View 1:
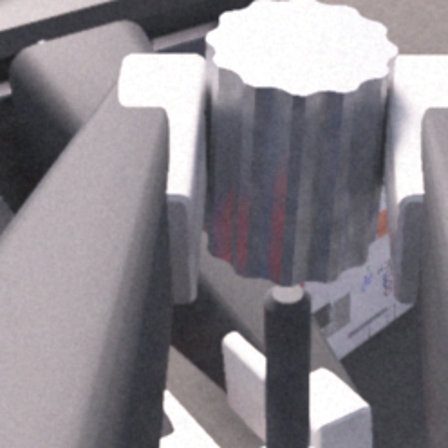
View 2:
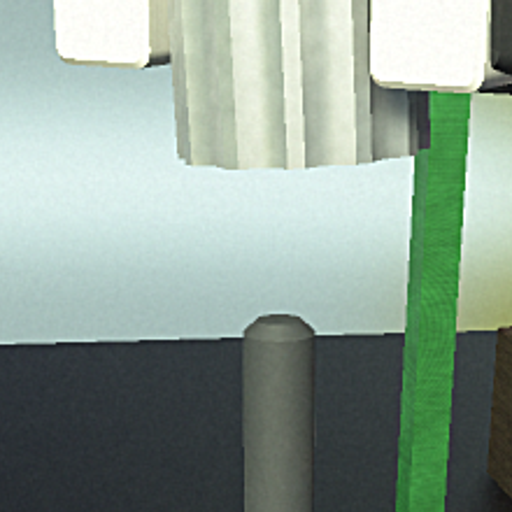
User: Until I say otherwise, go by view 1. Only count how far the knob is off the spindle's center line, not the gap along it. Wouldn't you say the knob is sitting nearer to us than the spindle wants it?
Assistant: Yes

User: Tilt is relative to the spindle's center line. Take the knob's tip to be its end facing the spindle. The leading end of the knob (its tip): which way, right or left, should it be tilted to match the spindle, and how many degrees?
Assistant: Right, 3°

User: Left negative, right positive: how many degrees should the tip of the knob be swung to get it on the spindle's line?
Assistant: 3°
